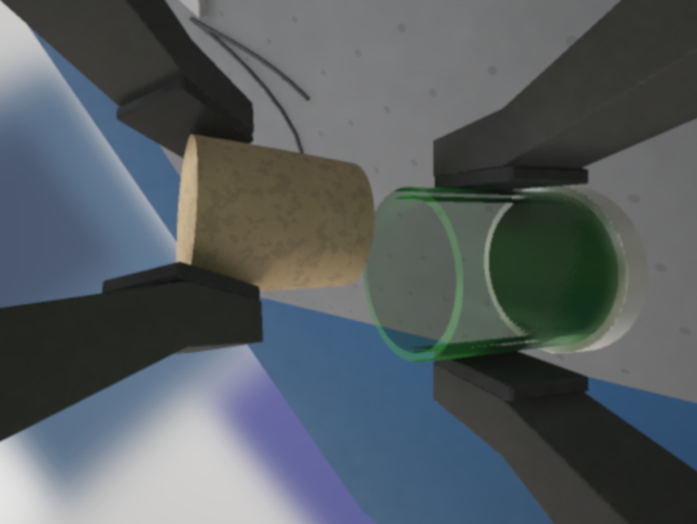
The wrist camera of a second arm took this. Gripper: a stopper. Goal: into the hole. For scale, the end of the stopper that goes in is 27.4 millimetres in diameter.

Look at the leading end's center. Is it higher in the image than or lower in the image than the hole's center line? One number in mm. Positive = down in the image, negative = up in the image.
-9.6

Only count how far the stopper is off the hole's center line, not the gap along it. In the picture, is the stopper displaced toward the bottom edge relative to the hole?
No

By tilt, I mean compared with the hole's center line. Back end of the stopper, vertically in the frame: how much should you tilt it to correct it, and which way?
3.2°, down

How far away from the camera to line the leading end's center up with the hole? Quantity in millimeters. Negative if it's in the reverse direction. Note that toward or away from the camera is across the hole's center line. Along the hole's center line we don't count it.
-14.4

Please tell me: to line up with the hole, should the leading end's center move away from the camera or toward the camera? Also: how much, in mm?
Toward, 14.4 mm

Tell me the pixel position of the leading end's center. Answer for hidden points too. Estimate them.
(344, 223)

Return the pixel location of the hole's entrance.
(404, 273)

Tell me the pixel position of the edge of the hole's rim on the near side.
(456, 276)

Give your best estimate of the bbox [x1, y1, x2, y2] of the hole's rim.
[366, 195, 456, 352]

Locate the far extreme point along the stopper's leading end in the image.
(321, 226)

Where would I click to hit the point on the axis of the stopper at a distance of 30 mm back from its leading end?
(197, 214)

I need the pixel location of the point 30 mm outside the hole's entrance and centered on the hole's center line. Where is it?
(240, 279)

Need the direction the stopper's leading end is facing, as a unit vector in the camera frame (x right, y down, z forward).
[0.94, 0.06, 0.33]

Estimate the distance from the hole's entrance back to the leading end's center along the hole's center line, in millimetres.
4.5 mm

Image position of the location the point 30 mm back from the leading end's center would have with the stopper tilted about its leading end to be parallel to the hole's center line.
(197, 223)

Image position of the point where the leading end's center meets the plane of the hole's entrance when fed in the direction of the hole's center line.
(364, 223)
